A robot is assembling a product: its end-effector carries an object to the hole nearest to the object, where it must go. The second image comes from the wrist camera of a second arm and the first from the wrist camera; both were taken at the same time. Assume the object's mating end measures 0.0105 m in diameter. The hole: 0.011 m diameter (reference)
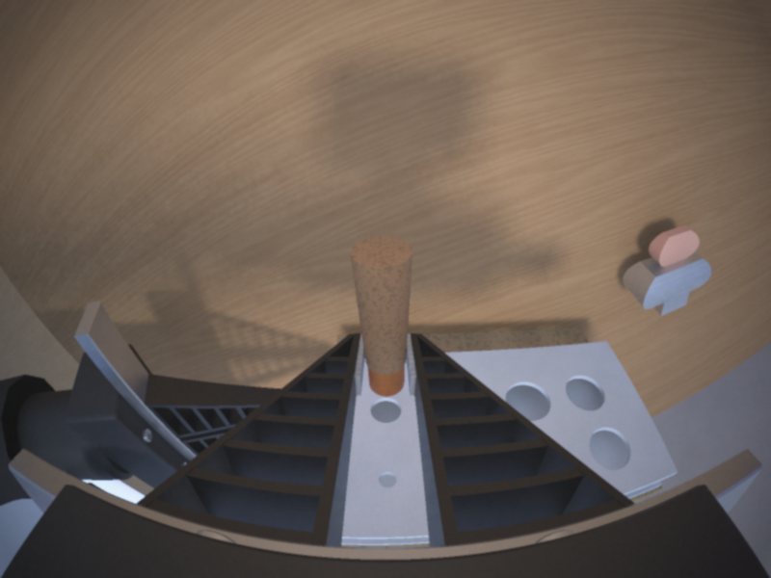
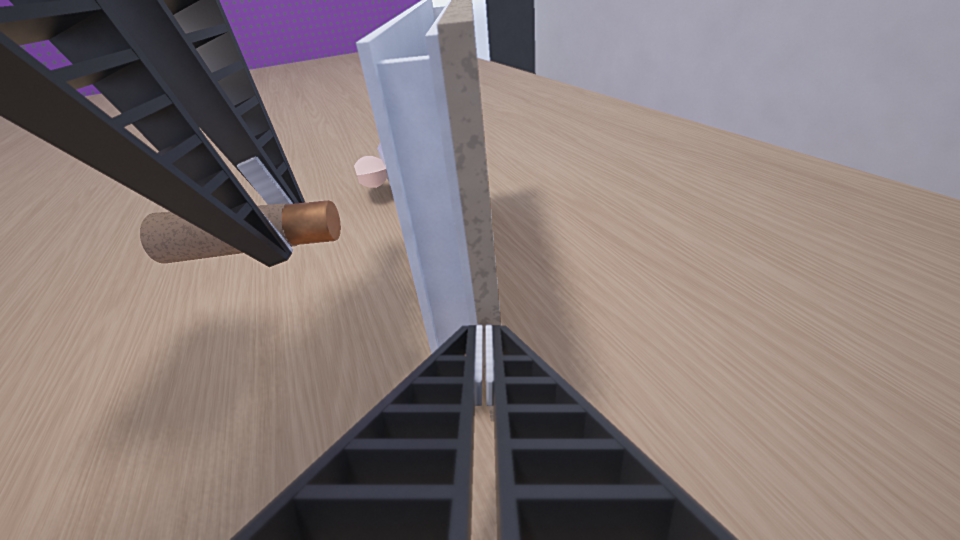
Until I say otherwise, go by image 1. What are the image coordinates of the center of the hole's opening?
(386, 410)

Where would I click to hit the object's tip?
(386, 383)

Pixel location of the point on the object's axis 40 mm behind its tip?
(382, 269)

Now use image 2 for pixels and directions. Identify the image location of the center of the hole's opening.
(422, 229)

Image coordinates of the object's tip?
(333, 220)

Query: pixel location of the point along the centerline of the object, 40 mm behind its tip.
(179, 236)

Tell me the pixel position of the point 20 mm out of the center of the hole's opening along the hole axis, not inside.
(347, 236)

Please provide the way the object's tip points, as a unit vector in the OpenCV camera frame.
[0.99, -0.10, 0.00]

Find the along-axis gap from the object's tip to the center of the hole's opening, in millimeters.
22.2 mm

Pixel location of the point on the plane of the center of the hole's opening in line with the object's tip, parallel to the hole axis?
(419, 212)

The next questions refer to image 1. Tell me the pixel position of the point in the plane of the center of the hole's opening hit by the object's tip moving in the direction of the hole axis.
(386, 421)

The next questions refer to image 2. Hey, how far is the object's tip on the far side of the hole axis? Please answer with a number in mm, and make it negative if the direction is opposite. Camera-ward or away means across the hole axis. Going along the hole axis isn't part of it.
-2.3

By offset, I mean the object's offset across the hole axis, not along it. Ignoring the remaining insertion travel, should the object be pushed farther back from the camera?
Yes.

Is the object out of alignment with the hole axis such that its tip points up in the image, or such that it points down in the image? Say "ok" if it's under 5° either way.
ok

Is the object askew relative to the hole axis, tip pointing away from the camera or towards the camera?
away
